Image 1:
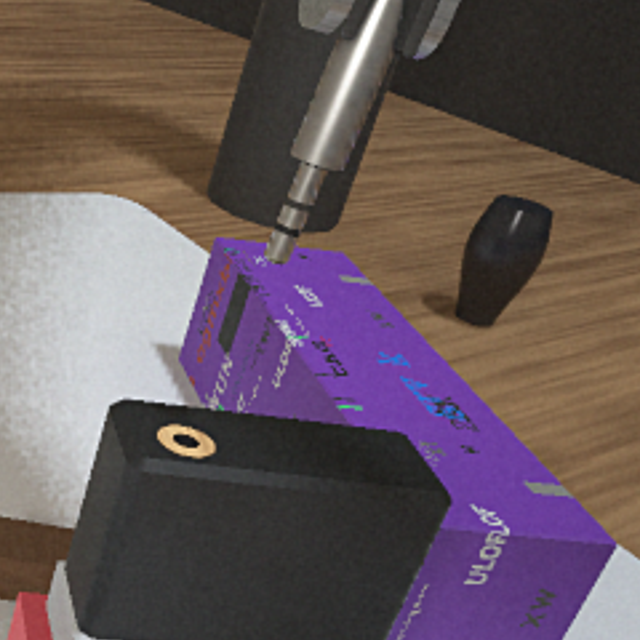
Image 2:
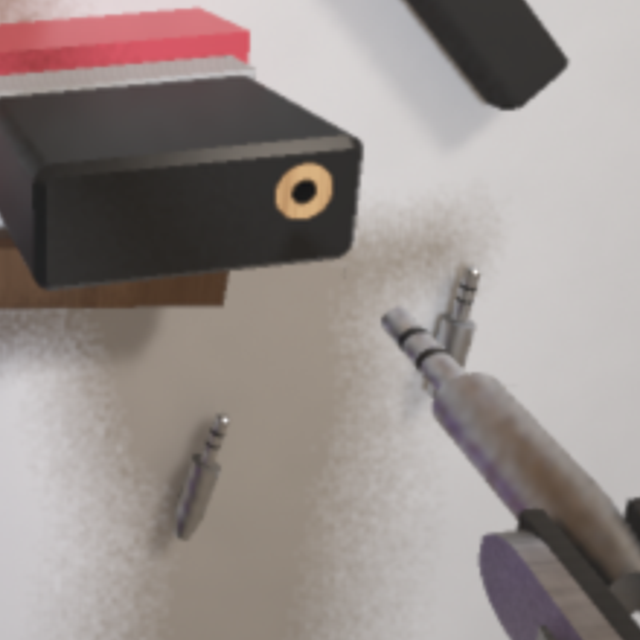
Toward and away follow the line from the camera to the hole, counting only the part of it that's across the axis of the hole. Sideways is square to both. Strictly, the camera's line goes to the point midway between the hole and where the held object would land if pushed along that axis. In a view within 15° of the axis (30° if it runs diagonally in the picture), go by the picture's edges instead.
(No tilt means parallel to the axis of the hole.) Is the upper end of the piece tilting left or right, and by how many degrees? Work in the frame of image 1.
Right, 4 degrees

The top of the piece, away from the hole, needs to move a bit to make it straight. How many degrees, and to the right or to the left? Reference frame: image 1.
4° to the left

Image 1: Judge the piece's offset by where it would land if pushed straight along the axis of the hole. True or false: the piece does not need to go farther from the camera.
True

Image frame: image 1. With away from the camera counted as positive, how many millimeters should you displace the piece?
-4.7 mm

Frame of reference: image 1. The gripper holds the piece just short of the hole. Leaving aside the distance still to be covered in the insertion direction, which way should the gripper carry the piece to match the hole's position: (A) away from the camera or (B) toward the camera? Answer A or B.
B

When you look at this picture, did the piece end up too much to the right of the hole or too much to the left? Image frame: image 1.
right

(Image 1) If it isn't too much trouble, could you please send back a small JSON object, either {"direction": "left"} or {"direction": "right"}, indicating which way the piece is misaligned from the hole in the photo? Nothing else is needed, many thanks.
{"direction": "right"}

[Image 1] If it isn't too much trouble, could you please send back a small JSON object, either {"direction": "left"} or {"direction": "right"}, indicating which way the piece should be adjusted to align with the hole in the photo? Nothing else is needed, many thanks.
{"direction": "left"}

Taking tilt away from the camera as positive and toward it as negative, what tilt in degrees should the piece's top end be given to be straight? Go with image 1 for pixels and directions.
-6°

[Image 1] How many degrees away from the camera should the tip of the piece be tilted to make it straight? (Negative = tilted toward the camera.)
6°
